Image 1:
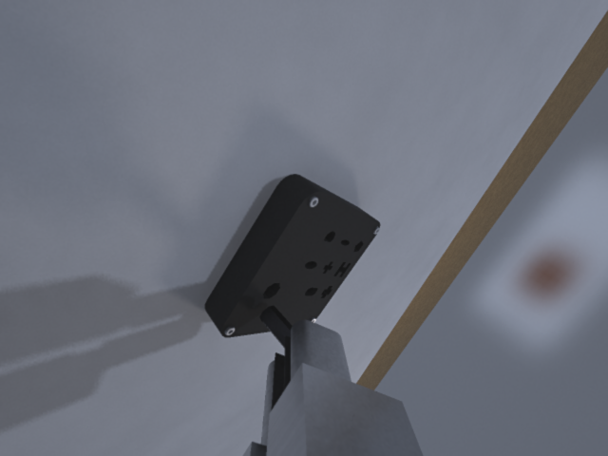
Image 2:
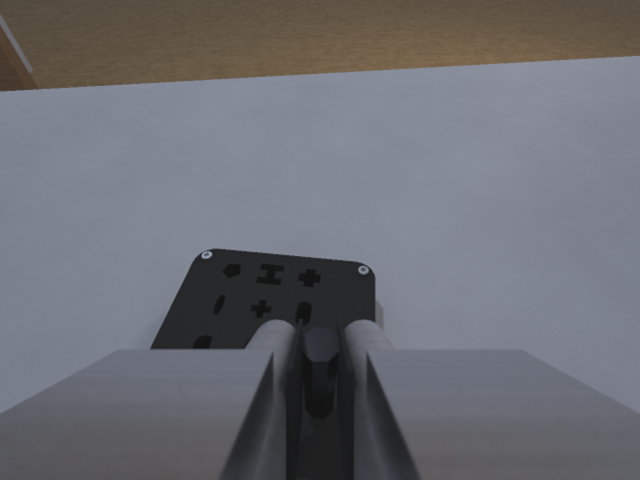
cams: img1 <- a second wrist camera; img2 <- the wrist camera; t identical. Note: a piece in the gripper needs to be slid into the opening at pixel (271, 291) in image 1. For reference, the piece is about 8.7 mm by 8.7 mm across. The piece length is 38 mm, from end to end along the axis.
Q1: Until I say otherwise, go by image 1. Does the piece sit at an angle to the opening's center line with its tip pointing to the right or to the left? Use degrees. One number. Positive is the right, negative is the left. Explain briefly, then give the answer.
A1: Tip at (267, 312)
10 mm back along its center line: (280, 327)
If it were straight, that would be at (279, 327)
The difference has a component of 0.5 px to the right
At about 2.22 px/mm, that's 0.5 / 2.22 = 0.2 mm
Its tail end leans asin(0.2 / 10) = 1° that way, so its tip points to the left
Answer: -1
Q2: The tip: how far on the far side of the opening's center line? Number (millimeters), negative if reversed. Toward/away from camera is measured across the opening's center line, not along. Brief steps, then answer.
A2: Image 1: tip at (267, 312), opening at (271, 291)
Image 2: tip at (319, 403), opening at (287, 408)
Let g be the gap along the axis, d the offset away from image 1's camera, and s the offset to the right in image 1
s ≈ -8.2 mm
In image 1 it looks 6.3 mm out along the axis: 0.87 g + 0.5 d + 0.02 s = 6.3
In image 2 it looks 9.9 mm across the axis (right is positive): 0.79 d - 0.62 s = 9.9
Solving: g = 3.9 mm, d = 6.1 mm
Answer: 6.1
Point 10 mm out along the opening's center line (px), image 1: (284, 305)
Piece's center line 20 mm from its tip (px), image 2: (319, 376)
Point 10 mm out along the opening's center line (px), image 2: (285, 397)
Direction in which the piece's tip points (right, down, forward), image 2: [-0.01, 0.72, 0.70]
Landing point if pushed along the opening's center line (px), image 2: (318, 407)
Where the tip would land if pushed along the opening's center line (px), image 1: (262, 307)
